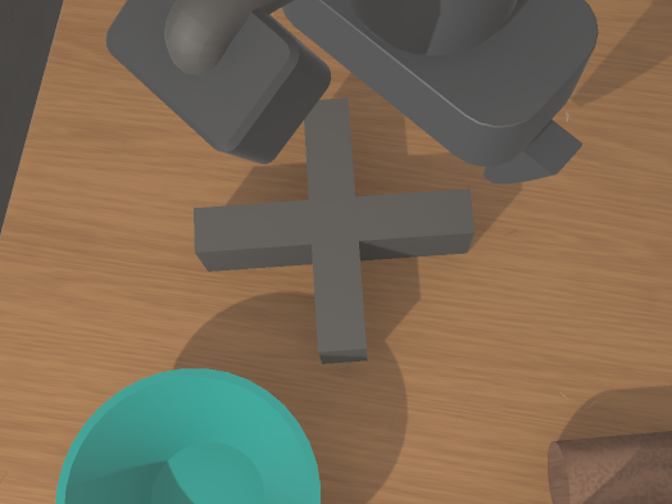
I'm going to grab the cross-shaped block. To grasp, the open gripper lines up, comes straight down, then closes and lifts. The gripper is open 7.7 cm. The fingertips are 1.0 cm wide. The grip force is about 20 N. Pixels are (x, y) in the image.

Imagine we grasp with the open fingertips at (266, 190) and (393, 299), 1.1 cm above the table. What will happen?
It's held firmly, and lifts cleanly.
